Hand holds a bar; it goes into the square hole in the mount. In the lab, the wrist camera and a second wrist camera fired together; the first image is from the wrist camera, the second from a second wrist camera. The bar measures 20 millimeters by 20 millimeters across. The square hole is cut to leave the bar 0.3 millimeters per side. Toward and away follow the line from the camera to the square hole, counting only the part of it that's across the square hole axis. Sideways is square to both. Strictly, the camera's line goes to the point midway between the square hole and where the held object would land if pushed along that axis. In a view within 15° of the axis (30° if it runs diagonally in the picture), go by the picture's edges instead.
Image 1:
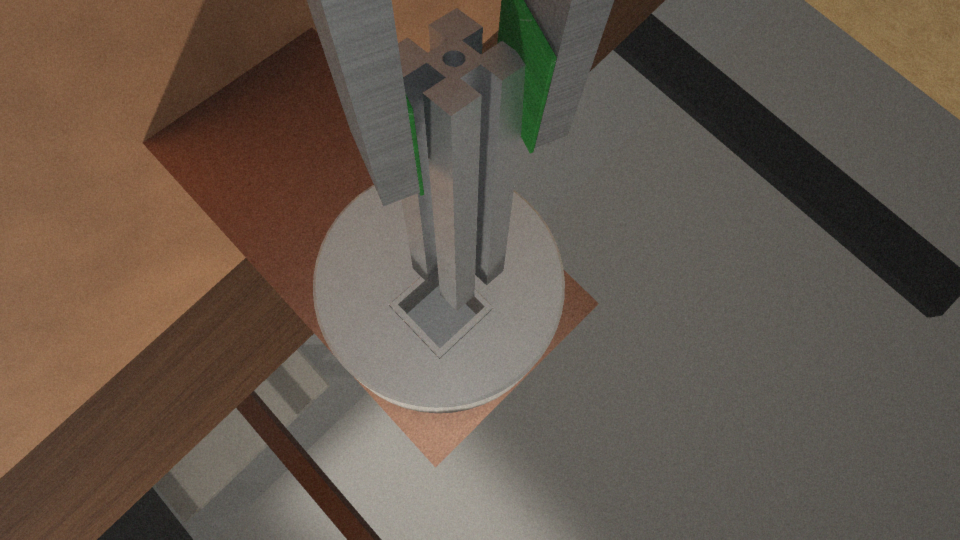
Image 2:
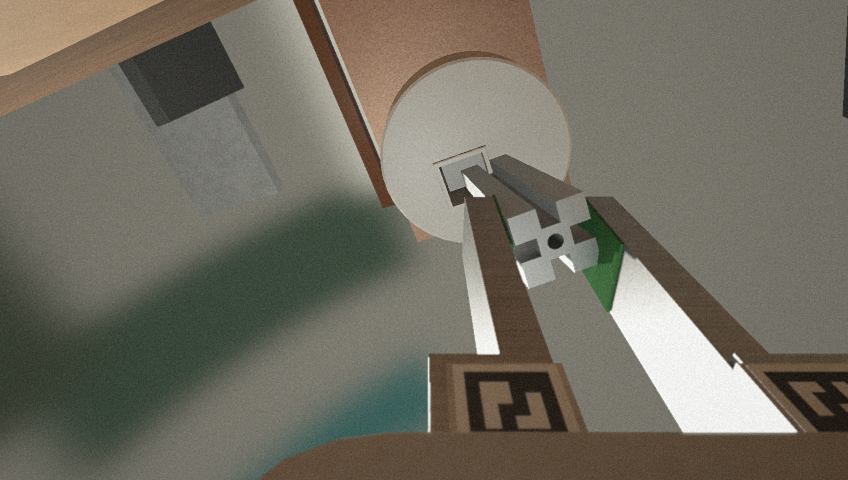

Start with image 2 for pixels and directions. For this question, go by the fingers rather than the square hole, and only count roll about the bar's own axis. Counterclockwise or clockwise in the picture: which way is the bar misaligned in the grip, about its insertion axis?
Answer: counterclockwise
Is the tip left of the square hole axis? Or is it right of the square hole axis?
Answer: right
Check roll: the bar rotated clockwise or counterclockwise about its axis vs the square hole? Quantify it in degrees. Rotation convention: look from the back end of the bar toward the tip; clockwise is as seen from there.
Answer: 0°
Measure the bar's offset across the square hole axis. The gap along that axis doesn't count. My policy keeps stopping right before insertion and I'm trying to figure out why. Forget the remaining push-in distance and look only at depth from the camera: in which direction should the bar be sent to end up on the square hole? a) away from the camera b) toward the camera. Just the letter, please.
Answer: a
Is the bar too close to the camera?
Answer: Yes.
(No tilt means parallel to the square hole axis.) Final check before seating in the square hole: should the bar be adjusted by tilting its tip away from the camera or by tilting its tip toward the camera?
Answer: It should be adjusted by tilting its tip 8° toward the camera.
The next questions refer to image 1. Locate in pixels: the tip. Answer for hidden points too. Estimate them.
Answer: x=458, y=269
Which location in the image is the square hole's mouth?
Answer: x=441, y=305
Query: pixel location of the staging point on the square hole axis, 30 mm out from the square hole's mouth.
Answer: x=440, y=279
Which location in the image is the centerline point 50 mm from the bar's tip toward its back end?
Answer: x=456, y=169
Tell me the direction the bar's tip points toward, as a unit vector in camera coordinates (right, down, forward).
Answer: [-0.04, 0.47, 0.88]
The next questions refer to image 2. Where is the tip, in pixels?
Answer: x=490, y=184
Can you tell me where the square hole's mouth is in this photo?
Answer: x=467, y=180
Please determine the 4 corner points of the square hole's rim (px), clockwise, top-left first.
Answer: x=438, y=167, x=482, y=152, x=495, y=192, x=452, y=206
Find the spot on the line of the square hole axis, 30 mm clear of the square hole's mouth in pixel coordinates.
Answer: x=474, y=205
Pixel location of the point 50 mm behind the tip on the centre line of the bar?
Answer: x=521, y=211
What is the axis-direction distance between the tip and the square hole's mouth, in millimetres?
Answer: 17 mm
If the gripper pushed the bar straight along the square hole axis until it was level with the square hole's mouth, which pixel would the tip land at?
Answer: x=484, y=171
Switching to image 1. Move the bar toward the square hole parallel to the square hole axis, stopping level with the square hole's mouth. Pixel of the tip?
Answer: x=457, y=285
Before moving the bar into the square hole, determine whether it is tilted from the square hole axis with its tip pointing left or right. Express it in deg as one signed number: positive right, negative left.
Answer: 1
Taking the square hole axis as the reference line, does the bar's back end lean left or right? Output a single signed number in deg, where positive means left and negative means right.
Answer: 1
